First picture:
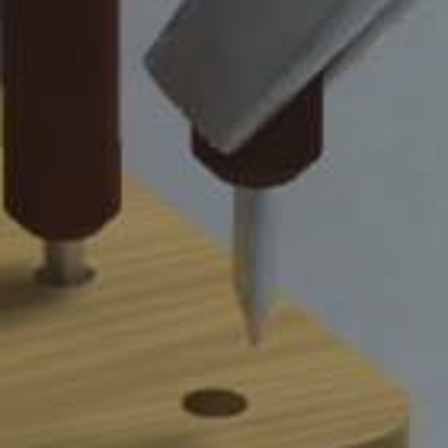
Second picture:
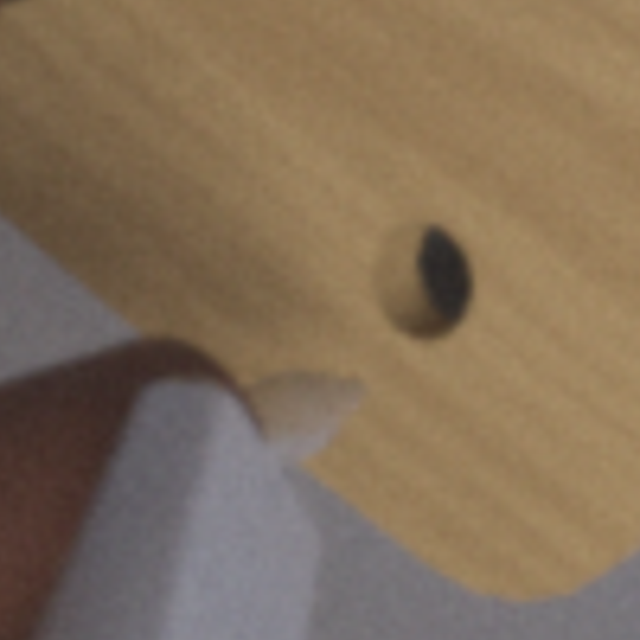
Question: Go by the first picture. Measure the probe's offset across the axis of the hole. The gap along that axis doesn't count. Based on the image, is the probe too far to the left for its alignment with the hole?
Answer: No
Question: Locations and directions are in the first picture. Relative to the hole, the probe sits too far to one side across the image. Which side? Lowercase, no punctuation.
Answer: right
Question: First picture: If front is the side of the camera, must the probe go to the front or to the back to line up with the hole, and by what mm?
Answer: To the back, 2.0 mm.
